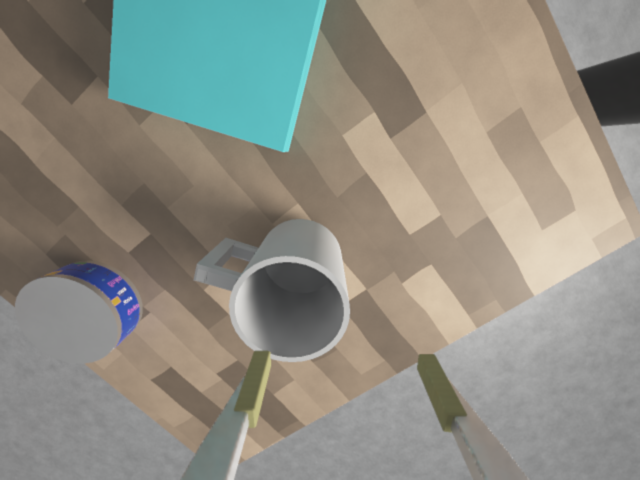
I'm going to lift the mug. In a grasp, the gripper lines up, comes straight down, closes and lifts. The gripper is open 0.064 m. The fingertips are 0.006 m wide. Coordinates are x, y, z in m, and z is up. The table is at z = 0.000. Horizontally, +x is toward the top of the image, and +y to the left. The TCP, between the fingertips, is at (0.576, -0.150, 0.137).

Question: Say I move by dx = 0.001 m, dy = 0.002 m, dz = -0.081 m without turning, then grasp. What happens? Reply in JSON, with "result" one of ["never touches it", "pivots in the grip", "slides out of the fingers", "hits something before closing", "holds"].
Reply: {"result": "holds"}

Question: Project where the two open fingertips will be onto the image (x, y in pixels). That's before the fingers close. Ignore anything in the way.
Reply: (288, 276) and (378, 278)

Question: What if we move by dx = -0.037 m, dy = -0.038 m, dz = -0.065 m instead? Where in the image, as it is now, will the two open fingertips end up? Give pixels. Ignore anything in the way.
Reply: (344, 336) and (436, 338)

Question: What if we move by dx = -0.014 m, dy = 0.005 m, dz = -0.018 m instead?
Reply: (268, 356) and (393, 359)
